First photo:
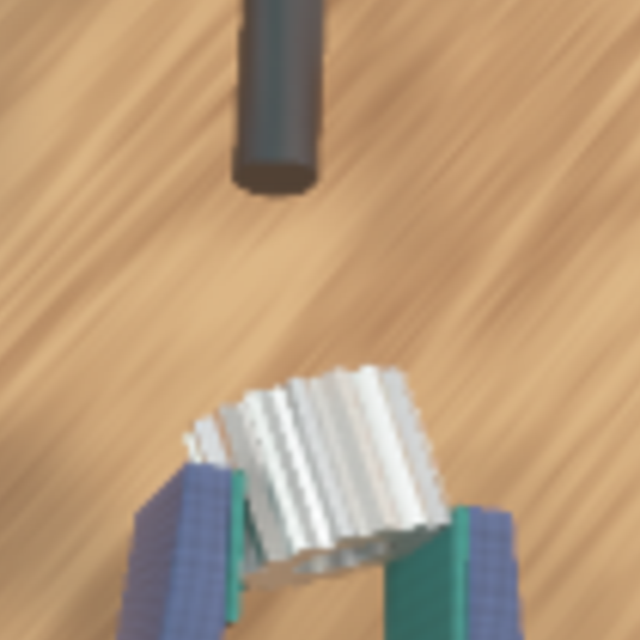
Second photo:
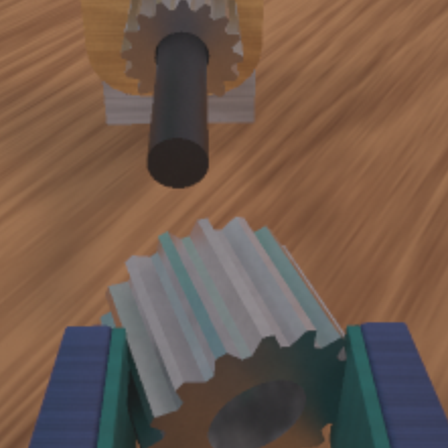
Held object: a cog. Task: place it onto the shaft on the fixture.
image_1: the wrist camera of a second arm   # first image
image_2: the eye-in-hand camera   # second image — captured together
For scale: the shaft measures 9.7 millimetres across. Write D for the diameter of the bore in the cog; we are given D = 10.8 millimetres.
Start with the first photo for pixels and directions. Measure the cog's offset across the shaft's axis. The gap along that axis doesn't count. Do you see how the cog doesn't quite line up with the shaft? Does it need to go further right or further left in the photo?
It needs to go further left.
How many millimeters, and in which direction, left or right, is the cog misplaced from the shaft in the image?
3.0 mm, right
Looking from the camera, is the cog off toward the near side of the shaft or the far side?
Far side
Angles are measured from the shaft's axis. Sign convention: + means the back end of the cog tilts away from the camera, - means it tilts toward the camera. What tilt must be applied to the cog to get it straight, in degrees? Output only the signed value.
-7
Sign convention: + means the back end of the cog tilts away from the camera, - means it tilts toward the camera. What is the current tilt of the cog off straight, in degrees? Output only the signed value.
+7
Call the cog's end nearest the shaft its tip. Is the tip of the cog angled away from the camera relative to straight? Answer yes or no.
no
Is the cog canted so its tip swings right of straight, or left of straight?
Left
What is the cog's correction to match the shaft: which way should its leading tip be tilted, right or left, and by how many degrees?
Right, 19 degrees
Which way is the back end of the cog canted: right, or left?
It's canted right.
